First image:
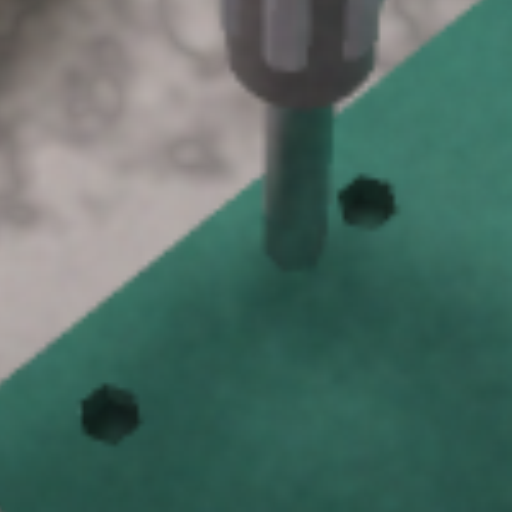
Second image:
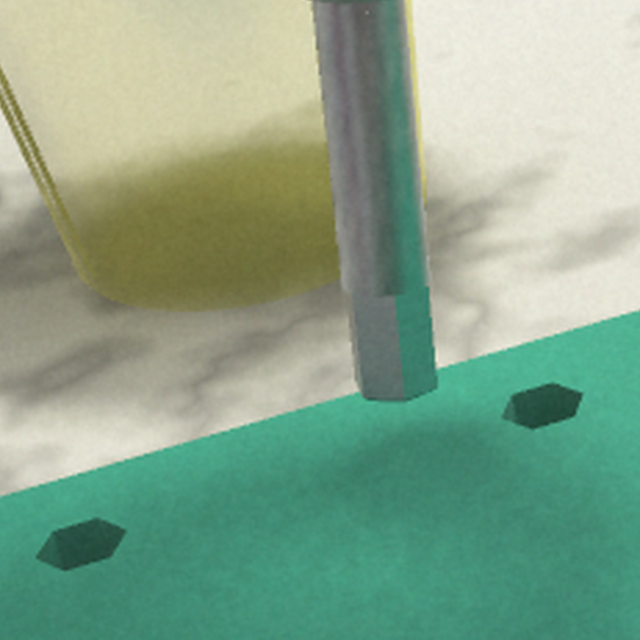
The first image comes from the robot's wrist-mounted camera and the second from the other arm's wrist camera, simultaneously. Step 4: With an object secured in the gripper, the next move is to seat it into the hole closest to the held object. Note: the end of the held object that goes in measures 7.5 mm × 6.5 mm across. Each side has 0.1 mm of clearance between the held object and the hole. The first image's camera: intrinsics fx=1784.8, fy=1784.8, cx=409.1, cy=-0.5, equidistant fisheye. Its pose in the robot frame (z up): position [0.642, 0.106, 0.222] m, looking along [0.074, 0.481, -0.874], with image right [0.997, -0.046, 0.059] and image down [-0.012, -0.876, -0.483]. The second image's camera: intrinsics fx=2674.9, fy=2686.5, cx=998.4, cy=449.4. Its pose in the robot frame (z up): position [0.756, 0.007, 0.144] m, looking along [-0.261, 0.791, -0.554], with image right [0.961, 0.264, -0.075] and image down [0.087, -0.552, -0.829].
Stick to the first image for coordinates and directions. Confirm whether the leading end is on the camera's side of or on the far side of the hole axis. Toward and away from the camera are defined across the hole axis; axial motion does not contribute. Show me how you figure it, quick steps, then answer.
The first image: leading end at (294, 249), hole at (367, 203)
The second image: leading end at (397, 389), hole at (542, 405)
Let g be the gap along the axis, d the offset away from the first image's camera, and s the offset to the right in the first image
s ≈ -8.5 mm
In the first image it looks -6.4 mm out along the axis: 0.38 g + 0.92 d + 0.05 s = -6.4
In the second image it looks 3.8 mm out along the axis: 0.85 g + 0.43 d - 0.29 s = 3.8
Solving: g = 6.1 mm, d = -9.0 mm
Answer: camera's side
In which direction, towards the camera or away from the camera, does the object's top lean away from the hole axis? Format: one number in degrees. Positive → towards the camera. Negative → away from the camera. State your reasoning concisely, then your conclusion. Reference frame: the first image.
Leading end at (294, 249)
30 mm back along its center line: (299, 98)
If it were straight, that would be at (294, 146)
The difference has a component of 49.8 px away from the camera
At about 8.67 px/mm, that's 49.8 / 8.67 = 5.7 mm
Its top leans asin(5.7 / 30) = 11° that way, so its leading end points towards the camera
Answer: -11
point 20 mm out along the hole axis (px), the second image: (503, 211)
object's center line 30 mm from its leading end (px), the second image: (363, 55)
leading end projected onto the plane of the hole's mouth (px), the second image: (410, 447)
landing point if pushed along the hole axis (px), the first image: (294, 267)
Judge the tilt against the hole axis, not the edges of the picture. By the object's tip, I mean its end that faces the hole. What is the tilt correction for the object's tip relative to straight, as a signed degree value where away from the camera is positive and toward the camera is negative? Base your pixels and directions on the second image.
+9°
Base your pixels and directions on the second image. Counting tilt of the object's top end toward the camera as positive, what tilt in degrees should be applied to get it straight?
9°
